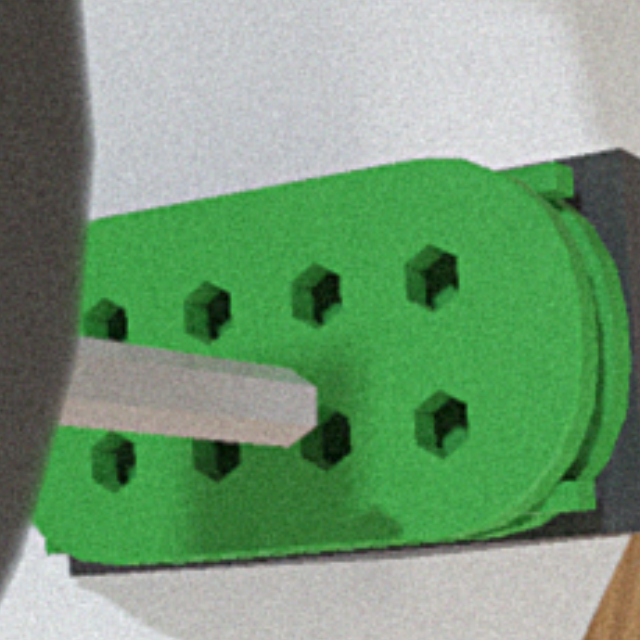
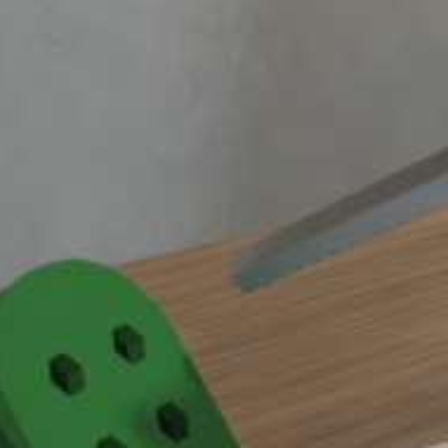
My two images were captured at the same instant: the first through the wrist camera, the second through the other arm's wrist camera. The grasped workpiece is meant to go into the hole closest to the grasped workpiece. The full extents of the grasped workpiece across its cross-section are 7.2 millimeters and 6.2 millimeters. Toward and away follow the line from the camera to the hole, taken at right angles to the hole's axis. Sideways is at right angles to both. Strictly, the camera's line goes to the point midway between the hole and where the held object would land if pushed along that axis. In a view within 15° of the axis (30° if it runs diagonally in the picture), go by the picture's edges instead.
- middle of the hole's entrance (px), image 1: x=441, y=424
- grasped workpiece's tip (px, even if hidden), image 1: x=292, y=408
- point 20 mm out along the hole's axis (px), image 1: x=339, y=413
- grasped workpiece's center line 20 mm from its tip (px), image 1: x=134, y=388
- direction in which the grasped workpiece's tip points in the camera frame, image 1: [0.49, 0.02, 0.87]
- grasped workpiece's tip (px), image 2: x=241, y=272
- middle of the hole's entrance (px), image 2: x=129, y=344
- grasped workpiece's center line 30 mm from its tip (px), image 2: x=395, y=200
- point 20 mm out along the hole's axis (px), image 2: x=207, y=294
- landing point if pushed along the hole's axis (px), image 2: x=129, y=344
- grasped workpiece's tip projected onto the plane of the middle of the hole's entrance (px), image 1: x=440, y=424
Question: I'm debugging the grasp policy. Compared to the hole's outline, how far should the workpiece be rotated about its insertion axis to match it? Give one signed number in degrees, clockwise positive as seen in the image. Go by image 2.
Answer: -4°
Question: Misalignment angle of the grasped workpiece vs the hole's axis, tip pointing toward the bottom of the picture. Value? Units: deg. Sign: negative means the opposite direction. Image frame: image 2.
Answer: -5
